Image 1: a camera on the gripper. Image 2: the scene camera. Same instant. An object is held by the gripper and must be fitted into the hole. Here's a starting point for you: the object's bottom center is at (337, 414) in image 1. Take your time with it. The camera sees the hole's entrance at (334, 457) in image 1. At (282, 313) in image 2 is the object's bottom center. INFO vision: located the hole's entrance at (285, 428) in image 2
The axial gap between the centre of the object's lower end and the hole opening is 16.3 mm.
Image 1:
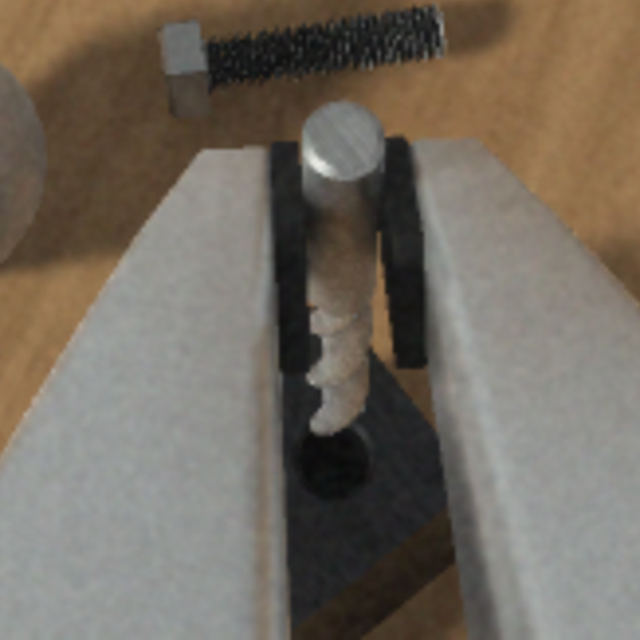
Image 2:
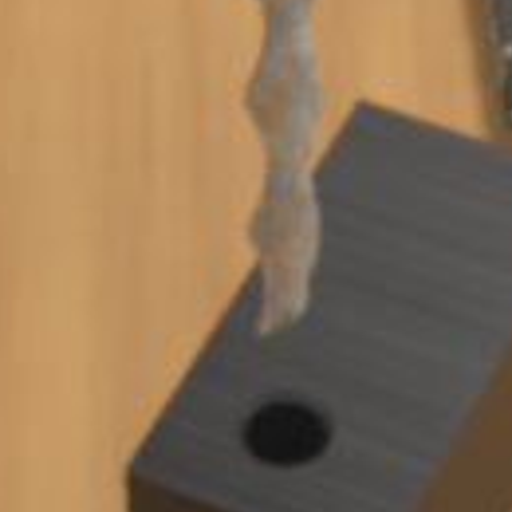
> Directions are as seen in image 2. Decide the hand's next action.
It's lined up and straight, so guide it straight in.
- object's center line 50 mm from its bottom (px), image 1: (341, 236)
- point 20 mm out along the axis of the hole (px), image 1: (335, 402)
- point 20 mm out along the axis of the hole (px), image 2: (284, 284)
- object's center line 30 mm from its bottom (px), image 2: (281, 62)
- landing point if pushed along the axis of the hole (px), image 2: (282, 428)
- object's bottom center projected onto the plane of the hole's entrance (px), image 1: (335, 457)
